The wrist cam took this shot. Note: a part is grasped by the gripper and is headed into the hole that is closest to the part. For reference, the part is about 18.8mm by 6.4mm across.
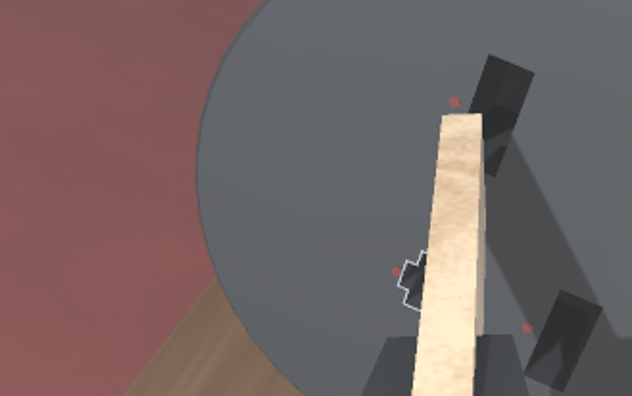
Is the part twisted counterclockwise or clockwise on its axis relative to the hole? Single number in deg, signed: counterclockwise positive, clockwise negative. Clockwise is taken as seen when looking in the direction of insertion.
+21
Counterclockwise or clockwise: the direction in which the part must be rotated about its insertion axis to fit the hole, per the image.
clockwise
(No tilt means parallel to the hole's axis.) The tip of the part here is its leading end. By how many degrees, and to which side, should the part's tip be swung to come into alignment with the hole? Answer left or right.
13 degrees, right
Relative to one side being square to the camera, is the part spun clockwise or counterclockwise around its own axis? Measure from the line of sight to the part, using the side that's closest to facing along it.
counterclockwise
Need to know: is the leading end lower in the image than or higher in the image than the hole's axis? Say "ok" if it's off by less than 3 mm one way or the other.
lower
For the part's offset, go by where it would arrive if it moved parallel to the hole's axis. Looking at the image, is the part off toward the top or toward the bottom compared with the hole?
It's off toward the bottom of the image.
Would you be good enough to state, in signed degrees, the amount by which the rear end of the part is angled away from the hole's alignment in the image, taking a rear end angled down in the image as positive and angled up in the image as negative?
+5°
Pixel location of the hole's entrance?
(492,117)
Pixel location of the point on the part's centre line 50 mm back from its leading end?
(454,337)
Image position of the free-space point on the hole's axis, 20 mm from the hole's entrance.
(463,156)
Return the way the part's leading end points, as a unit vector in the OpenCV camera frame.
[0.04, -0.52, 0.85]
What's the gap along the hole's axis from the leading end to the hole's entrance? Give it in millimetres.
14.8 mm
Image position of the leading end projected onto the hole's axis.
(471,145)
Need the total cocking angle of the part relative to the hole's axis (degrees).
14 degrees
